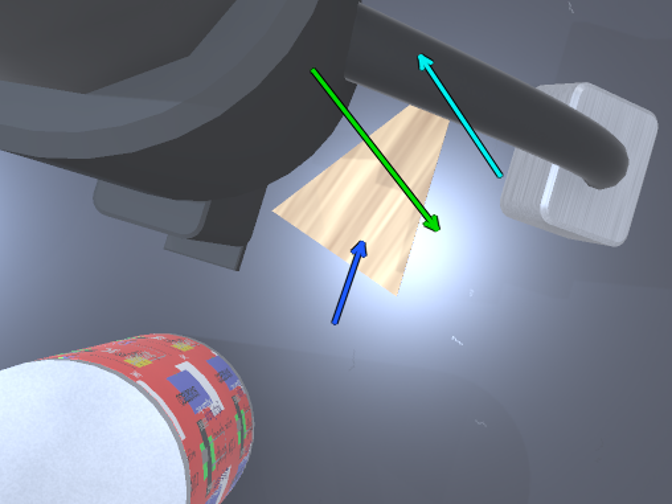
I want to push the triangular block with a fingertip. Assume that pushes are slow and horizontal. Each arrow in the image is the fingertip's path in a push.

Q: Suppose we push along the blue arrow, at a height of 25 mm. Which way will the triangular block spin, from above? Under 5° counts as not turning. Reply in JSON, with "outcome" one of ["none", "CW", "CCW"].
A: {"outcome": "none"}

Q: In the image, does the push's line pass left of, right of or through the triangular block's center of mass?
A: Through it

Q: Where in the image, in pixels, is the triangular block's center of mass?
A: (380, 193)

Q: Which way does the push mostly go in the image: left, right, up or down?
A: up
